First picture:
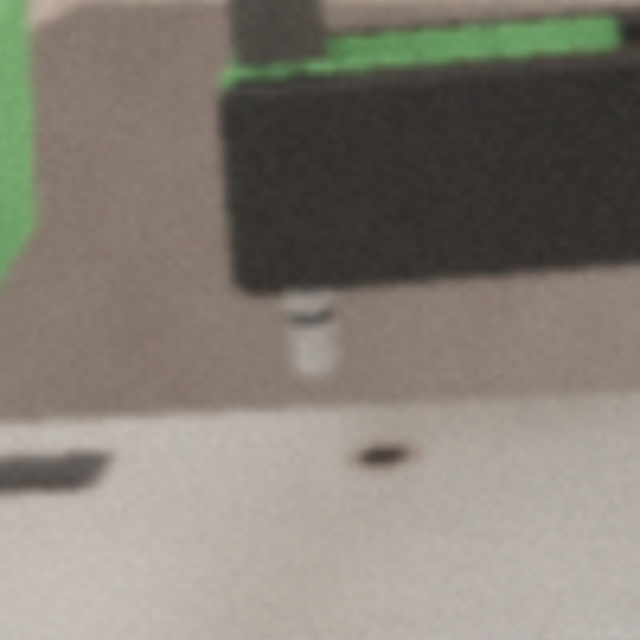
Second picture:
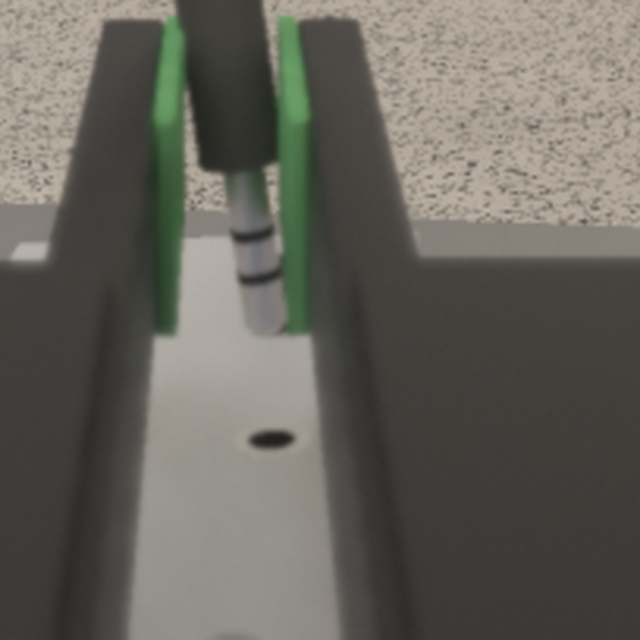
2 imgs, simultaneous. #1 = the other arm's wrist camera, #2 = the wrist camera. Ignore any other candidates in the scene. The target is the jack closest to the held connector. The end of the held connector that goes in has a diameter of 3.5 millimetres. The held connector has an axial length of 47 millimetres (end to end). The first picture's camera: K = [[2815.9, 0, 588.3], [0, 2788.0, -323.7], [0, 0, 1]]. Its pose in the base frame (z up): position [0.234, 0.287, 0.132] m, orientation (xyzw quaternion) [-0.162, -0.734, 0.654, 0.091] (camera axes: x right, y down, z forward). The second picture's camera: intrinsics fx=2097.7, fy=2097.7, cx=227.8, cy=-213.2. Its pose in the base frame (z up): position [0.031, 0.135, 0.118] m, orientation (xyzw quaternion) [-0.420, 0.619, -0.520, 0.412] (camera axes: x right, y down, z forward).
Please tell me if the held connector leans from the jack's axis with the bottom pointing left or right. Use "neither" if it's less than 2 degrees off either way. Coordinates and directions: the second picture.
right

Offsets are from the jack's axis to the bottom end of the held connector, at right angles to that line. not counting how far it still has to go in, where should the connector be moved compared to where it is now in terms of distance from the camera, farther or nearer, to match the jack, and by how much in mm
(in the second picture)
nearer, 4.5 mm
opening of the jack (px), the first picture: (383, 456)
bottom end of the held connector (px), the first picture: (316, 368)
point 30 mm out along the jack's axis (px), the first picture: (348, 76)
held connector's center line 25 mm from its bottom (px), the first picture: (281, 57)
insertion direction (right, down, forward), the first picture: [0.08, 0.99, 0.13]
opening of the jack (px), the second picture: (271, 440)
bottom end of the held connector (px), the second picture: (266, 328)
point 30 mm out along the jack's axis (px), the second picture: (244, 68)
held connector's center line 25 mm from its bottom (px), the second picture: (222, 25)
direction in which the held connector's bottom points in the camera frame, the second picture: [0.14, 0.98, 0.11]
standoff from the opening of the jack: 7.4 mm
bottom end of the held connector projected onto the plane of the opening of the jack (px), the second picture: (273, 416)
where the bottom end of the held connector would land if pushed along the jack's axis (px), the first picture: (325, 460)
